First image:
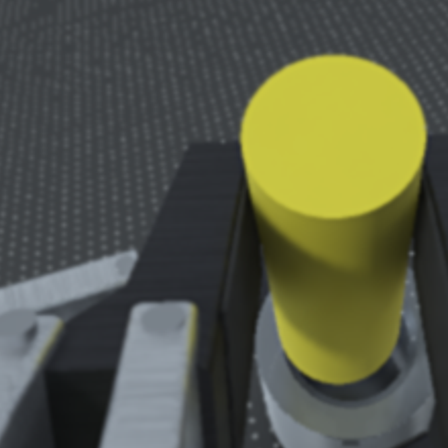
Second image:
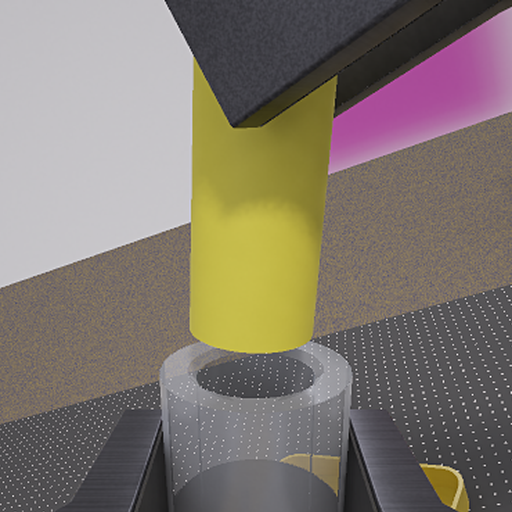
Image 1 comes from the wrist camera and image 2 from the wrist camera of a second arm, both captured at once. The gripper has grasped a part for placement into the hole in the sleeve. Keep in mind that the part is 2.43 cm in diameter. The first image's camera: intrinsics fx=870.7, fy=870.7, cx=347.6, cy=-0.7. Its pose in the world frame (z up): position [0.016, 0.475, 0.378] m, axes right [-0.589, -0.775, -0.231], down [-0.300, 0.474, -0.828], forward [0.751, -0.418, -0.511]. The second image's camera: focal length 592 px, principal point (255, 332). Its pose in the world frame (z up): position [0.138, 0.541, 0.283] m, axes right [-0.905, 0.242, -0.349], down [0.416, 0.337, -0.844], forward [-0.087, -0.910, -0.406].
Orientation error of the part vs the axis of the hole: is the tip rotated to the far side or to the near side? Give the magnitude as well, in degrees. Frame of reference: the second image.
1.3° to the far side
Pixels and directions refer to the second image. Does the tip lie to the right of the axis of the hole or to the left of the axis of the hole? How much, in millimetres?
0.9 mm left
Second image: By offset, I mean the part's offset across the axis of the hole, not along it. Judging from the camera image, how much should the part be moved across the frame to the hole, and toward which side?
0.9 mm toward the right
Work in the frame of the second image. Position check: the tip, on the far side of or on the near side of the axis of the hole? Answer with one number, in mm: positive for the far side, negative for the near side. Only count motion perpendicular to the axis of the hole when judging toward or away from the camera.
-2.1
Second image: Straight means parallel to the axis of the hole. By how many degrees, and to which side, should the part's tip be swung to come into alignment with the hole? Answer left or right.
3.0 degrees, right
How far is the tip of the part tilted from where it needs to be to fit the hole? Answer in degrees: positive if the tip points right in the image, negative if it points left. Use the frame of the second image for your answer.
-3.0°
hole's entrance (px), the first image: (350, 336)
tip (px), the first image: (338, 319)
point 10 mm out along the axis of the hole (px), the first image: (350, 317)
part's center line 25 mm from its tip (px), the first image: (337, 272)
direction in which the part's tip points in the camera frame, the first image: [0.00, 0.62, 0.78]
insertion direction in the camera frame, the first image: [0.00, 0.66, 0.75]
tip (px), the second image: (251, 328)
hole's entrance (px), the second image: (255, 367)
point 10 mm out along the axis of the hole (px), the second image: (255, 321)
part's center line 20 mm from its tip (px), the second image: (256, 227)
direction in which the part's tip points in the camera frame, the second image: [-0.05, 0.93, 0.37]
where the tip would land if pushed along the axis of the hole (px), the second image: (251, 371)
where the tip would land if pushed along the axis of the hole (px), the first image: (339, 336)
